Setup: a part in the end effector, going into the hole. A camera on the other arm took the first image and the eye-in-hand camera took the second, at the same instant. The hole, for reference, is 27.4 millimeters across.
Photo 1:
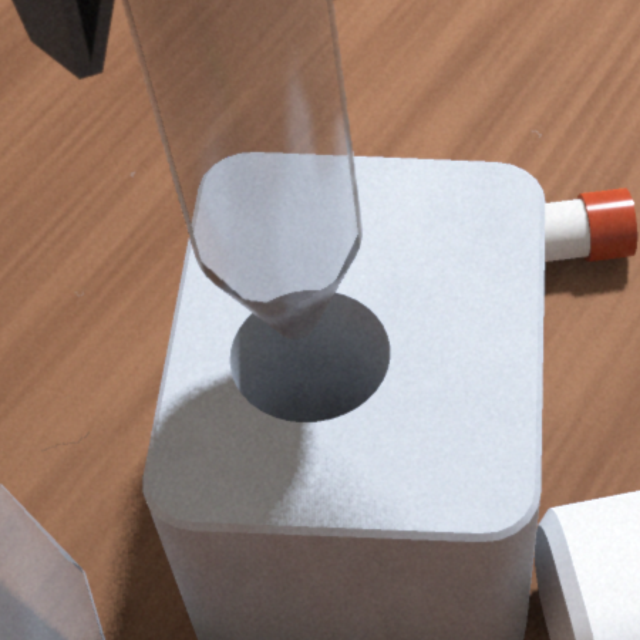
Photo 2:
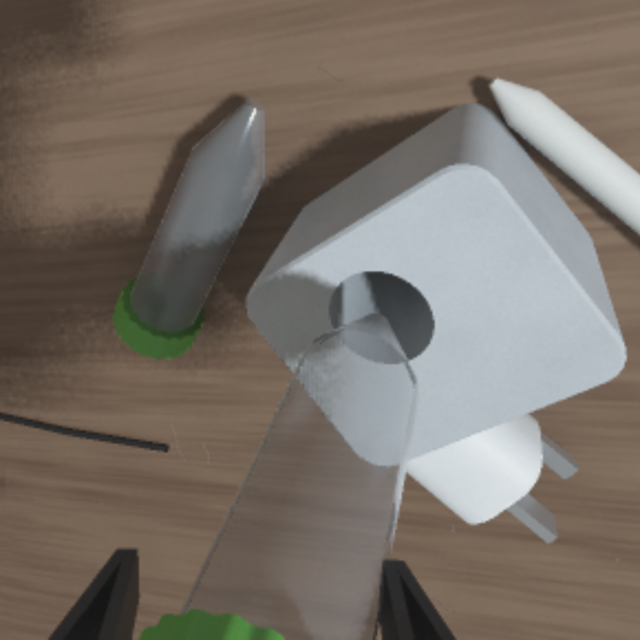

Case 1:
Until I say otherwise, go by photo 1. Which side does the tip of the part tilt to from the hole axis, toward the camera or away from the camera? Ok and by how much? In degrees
Toward, 1.1°
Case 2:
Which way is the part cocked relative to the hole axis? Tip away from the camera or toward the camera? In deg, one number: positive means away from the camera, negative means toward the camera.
-1.1
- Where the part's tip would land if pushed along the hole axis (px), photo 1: (300, 345)
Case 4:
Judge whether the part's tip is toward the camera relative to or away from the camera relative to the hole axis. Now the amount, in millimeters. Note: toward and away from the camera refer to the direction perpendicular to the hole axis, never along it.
Away, 2 mm
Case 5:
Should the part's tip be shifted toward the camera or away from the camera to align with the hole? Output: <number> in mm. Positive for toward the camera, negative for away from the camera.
2
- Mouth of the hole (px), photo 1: (310, 354)
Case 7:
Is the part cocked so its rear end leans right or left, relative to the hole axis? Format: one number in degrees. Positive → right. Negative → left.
-1.7
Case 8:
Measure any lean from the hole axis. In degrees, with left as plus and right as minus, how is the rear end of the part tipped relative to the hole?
+1.7°
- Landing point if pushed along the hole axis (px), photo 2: (380, 309)
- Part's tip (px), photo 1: (296, 323)
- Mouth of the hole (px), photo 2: (380, 318)
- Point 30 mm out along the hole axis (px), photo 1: (294, 245)
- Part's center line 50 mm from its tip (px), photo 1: (252, 112)
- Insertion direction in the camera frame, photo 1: [-0.03, 0.56, 0.83]
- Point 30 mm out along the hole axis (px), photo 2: (358, 396)
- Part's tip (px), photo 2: (376, 324)
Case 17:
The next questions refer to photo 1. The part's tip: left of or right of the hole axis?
Left
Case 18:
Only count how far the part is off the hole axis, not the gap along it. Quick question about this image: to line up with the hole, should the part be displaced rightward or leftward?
It should be displaced rightward.
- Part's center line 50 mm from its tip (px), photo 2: (326, 477)
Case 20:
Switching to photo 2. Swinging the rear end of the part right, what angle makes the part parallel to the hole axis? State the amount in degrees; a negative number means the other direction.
1.1
